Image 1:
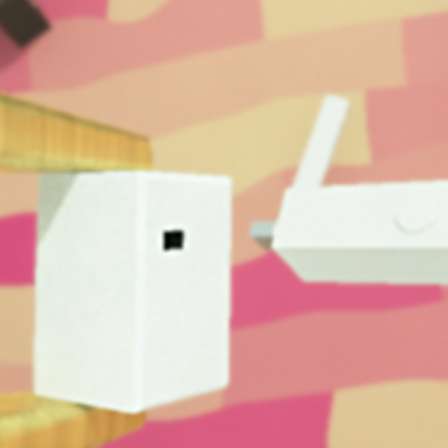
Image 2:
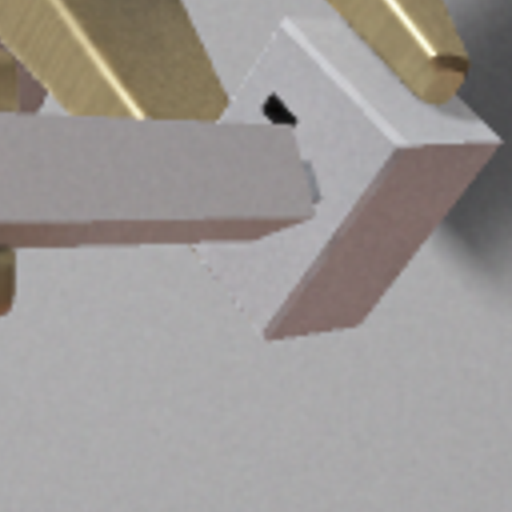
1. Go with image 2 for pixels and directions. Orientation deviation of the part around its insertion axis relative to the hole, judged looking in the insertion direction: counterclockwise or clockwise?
clockwise
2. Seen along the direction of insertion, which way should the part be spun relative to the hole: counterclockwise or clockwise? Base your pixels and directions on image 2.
It should be spun counterclockwise.
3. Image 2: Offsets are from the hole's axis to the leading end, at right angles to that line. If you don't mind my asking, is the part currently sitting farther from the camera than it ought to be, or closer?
closer
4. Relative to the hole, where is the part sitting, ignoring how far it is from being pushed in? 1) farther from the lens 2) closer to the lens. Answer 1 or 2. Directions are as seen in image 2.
2
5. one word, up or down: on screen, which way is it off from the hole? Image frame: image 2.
down
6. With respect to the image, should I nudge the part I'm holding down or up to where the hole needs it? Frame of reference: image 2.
up
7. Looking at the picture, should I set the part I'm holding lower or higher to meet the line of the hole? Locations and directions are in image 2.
higher
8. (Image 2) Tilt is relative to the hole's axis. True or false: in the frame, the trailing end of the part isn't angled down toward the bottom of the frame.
True
